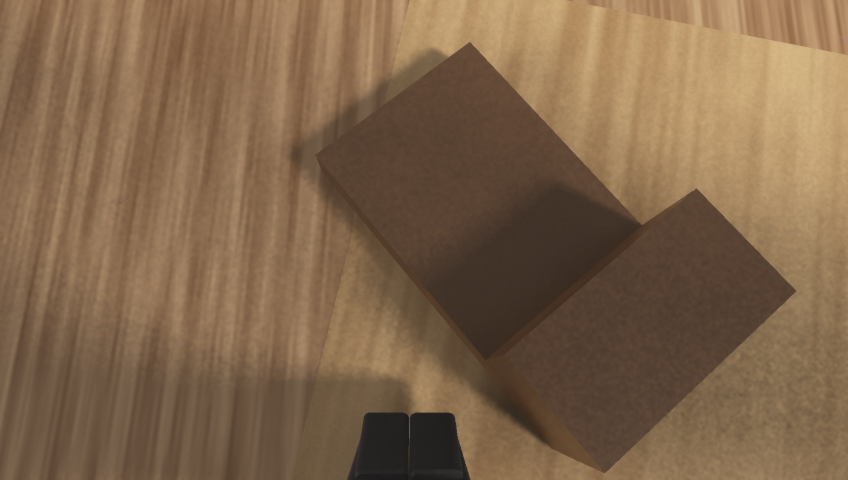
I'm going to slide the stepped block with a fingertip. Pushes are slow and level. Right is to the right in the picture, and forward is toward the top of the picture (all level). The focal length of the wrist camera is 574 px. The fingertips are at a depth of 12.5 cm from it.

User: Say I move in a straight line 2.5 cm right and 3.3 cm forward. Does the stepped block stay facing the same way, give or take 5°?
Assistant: Yes

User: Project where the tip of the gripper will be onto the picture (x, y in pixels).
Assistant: (516, 314)

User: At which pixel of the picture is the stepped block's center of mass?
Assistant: (550, 269)

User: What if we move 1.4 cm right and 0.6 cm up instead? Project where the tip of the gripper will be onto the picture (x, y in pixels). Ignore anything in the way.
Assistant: (475, 467)

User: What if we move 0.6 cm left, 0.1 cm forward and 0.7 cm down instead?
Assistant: (381, 453)

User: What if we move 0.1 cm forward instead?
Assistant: (409, 457)

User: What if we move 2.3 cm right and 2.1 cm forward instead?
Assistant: (508, 366)
